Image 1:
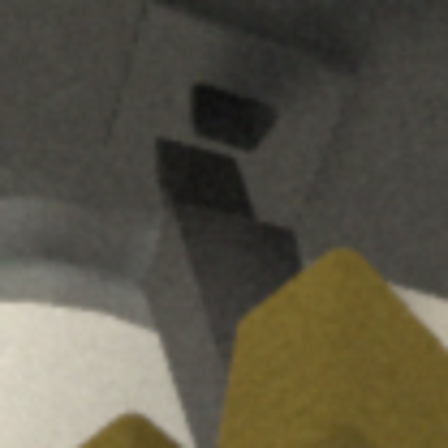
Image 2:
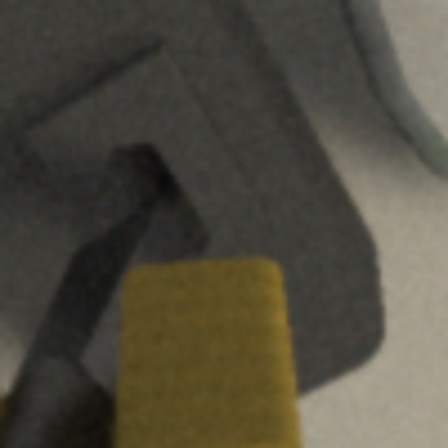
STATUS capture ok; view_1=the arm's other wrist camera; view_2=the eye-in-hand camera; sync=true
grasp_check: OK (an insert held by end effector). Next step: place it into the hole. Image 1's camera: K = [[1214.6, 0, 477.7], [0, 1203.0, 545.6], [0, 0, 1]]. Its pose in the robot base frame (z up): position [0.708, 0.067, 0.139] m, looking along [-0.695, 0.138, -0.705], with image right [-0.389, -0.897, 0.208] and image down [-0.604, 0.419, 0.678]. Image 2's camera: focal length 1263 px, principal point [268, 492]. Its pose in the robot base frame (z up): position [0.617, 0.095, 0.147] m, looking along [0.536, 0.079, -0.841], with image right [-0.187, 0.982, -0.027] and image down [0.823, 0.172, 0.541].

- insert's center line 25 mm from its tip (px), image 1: [235, 319]
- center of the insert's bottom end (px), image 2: [179, 223]
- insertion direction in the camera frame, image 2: [0.03, -0.54, 0.84]
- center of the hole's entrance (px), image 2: [146, 179]
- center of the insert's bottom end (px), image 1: [190, 166]
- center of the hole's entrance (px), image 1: [230, 119]
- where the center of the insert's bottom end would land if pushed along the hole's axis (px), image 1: [187, 131]
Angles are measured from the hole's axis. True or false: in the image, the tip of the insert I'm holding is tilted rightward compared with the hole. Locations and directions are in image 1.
False
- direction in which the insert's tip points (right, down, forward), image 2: [0.08, -0.46, 0.88]
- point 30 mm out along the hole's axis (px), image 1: [255, 281]
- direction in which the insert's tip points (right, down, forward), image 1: [-0.30, -0.69, 0.66]
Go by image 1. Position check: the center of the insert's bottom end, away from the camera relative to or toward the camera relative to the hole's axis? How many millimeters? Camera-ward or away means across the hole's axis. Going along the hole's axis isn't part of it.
away, 0.9 mm
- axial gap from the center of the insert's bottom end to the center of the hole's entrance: 7.4 mm
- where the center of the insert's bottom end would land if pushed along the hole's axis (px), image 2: [185, 196]
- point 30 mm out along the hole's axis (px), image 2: [105, 304]
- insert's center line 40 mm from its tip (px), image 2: [96, 386]
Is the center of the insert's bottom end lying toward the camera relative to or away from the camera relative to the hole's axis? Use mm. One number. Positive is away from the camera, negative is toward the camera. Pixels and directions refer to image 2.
0.5
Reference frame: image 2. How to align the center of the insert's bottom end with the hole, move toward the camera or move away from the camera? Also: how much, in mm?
toward, 0.5 mm
